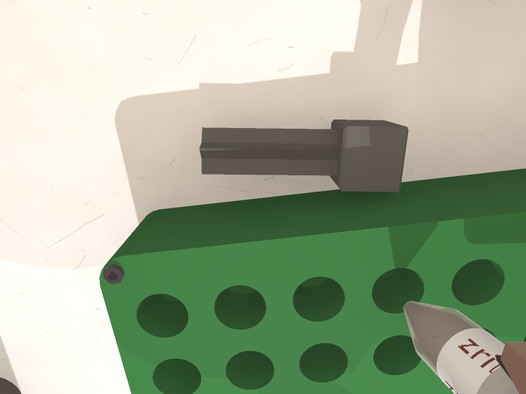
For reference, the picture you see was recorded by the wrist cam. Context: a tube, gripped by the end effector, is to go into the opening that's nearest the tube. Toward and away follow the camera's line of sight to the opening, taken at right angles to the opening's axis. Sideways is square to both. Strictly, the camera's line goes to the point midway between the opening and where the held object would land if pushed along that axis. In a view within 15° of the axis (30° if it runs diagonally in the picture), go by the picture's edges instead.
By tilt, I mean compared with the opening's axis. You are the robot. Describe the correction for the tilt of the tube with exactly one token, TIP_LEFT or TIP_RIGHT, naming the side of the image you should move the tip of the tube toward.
TIP_RIGHT
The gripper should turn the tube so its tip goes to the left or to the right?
So the tip goes to the right.
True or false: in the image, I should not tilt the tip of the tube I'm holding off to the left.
True
